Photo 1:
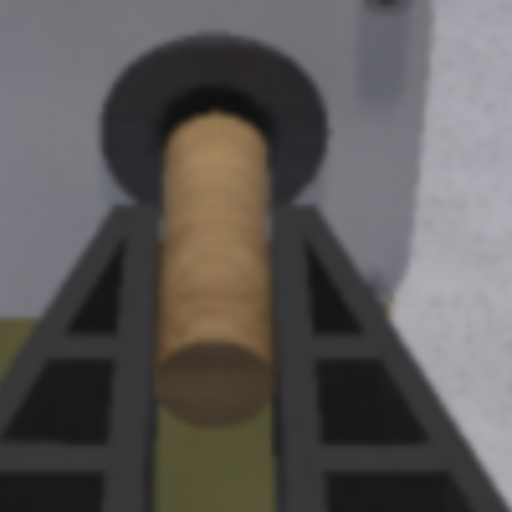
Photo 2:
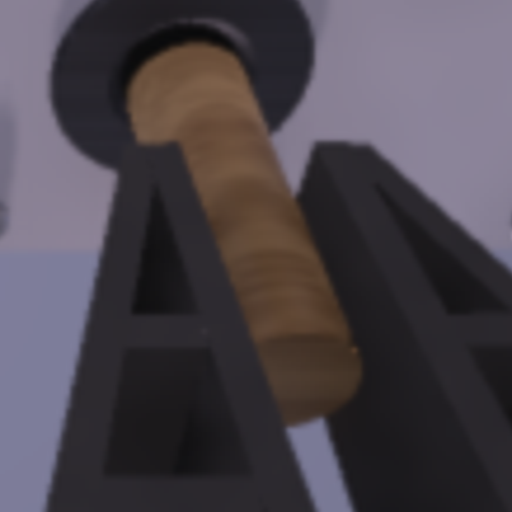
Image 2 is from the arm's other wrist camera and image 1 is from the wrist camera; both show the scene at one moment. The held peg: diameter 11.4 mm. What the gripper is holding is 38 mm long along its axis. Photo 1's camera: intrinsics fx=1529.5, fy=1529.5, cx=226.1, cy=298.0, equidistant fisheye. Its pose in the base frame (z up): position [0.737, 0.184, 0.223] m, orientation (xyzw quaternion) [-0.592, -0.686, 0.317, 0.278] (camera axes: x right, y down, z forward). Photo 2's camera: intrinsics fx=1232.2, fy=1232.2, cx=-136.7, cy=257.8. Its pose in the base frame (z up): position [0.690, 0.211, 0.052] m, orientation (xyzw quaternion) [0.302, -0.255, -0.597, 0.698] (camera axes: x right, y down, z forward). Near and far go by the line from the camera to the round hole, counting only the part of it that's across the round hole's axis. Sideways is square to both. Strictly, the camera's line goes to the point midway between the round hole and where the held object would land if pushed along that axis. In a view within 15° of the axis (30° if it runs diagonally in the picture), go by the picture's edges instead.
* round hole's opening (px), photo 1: (214, 138)
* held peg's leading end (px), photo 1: (216, 158)
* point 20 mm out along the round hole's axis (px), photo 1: (213, 246)
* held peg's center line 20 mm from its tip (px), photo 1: (215, 268)
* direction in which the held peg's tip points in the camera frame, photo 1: [0.00, -0.64, 0.77]
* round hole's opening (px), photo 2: (181, 81)
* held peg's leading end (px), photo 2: (186, 93)
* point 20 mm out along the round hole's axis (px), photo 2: (226, 211)
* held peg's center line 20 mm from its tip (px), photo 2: (233, 229)
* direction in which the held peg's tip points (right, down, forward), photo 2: [-0.02, -0.69, 0.72]
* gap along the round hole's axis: 3.0 mm
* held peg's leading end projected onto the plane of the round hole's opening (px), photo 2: (180, 75)
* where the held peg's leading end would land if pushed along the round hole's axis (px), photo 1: (216, 143)
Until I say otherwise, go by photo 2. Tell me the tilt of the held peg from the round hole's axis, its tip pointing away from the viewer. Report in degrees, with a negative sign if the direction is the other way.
0
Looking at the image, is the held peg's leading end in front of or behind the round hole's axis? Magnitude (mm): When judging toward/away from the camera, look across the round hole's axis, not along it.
0.7 mm in front
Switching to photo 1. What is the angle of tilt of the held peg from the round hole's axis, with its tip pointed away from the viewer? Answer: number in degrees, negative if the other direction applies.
0
